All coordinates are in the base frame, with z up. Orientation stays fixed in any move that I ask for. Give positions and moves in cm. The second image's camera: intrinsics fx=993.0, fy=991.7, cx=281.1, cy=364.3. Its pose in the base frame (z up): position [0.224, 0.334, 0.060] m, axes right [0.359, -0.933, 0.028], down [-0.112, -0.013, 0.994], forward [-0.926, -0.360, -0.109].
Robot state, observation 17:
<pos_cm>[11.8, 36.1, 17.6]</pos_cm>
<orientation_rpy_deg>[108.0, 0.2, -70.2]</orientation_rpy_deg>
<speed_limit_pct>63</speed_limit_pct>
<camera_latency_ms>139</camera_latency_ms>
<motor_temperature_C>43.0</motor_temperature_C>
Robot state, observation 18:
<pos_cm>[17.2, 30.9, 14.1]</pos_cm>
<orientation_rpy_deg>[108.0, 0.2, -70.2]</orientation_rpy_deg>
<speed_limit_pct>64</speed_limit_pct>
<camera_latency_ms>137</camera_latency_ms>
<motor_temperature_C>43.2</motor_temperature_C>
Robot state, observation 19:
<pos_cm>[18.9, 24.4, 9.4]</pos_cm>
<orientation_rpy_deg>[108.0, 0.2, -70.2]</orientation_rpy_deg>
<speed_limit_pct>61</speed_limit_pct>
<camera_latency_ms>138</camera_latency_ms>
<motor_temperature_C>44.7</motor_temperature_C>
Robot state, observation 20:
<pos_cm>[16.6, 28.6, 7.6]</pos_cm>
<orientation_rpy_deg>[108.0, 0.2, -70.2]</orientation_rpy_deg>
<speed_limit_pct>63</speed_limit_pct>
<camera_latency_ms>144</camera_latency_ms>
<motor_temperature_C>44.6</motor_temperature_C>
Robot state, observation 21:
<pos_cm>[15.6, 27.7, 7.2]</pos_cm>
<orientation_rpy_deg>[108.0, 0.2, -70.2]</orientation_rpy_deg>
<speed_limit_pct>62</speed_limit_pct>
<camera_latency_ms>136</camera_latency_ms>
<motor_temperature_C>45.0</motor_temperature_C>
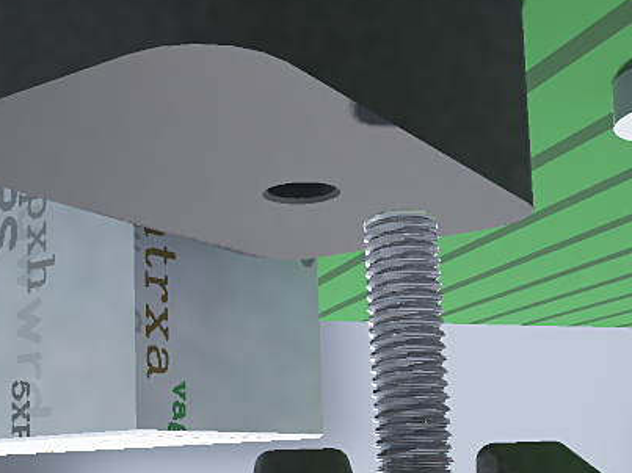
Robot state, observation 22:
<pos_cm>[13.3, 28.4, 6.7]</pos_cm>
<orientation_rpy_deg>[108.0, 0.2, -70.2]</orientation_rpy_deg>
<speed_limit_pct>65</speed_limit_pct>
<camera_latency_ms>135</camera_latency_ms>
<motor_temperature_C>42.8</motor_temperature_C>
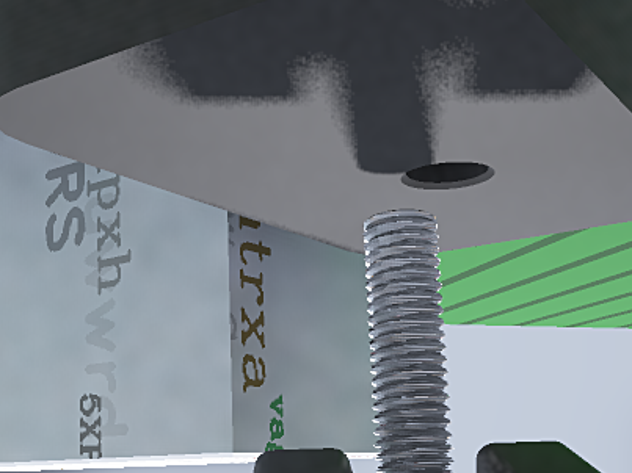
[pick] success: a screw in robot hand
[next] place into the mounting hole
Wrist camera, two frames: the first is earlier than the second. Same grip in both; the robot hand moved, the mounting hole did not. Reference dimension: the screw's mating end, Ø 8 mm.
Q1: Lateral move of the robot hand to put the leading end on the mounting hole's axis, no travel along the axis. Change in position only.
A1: [0.1, -0.6, 0.0]
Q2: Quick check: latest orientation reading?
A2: [108.0, 0.2, -70.2]
